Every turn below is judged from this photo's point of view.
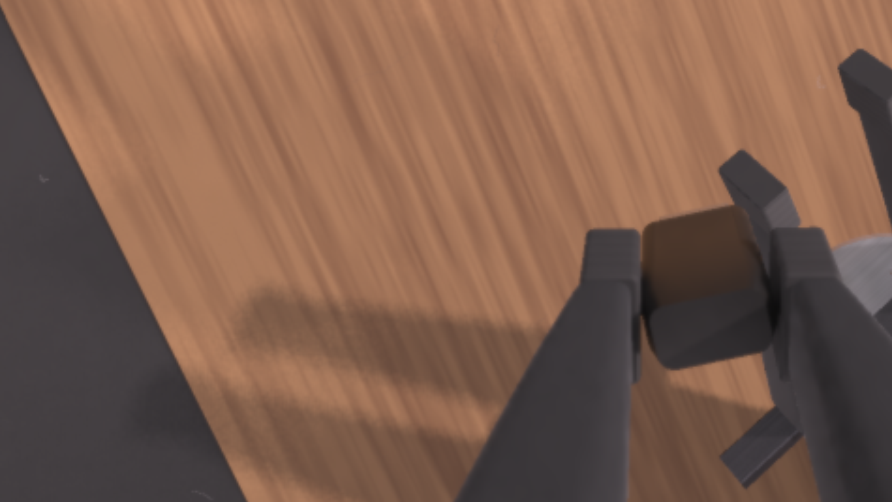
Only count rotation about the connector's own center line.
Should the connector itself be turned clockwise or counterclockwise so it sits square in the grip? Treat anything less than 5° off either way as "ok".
clockwise
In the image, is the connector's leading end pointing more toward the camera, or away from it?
away
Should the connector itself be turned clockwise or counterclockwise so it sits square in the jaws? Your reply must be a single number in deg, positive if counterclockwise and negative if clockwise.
-12
